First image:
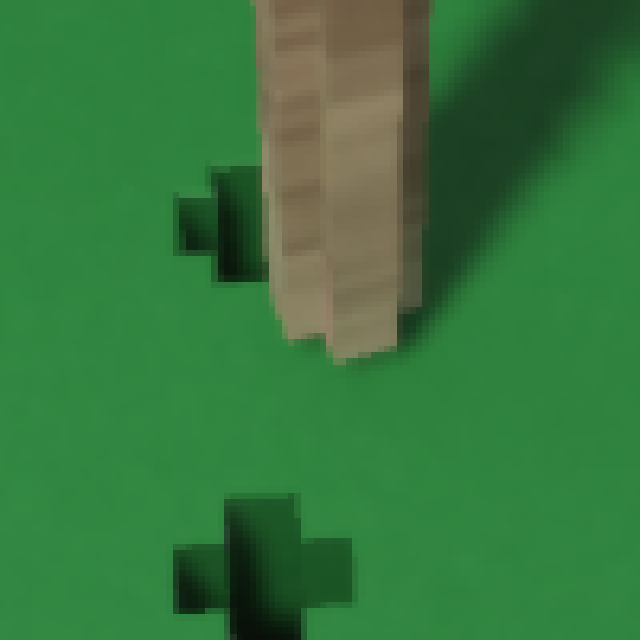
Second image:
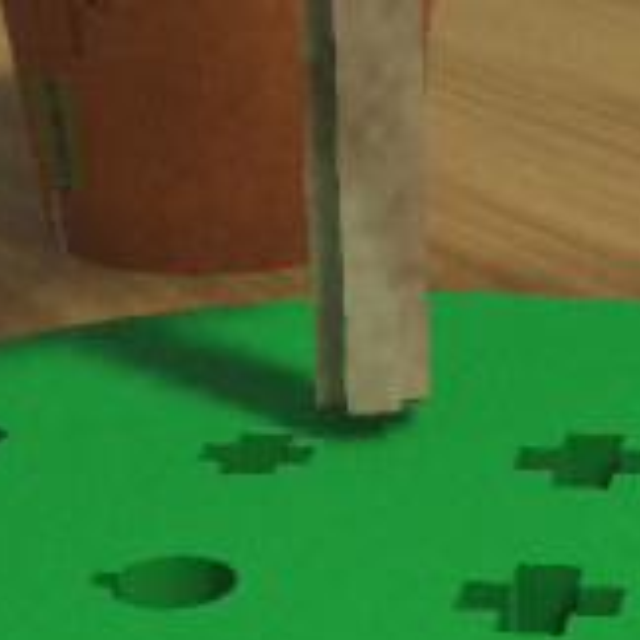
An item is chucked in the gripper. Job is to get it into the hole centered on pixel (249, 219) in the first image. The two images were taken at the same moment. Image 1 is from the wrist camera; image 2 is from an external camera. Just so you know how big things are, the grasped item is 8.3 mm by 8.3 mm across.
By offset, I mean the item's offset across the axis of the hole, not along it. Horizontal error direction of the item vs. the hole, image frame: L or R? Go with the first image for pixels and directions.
R

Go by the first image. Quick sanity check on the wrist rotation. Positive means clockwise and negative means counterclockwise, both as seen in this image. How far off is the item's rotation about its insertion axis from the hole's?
-14°

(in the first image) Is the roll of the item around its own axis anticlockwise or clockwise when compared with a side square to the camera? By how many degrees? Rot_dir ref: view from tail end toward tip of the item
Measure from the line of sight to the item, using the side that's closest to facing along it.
17° anticlockwise

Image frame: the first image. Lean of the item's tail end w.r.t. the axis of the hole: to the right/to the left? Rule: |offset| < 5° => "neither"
neither

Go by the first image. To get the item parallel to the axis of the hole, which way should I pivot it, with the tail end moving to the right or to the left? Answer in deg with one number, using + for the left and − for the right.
0

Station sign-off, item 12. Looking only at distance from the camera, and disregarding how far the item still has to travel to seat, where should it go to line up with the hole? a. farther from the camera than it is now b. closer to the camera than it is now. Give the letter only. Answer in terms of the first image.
a

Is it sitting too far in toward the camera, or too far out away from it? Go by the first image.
Too far in toward the camera
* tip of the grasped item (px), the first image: (345, 302)
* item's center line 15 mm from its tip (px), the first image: (343, 155)
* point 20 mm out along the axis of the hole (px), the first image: (236, 17)
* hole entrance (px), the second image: (254, 449)
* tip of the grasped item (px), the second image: (371, 398)
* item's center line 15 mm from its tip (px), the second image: (365, 198)
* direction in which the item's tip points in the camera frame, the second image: [0.06, 0.85, 0.53]
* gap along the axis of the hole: 2.1 mm
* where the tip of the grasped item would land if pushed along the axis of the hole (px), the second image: (372, 425)
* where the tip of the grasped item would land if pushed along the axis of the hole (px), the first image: (345, 321)
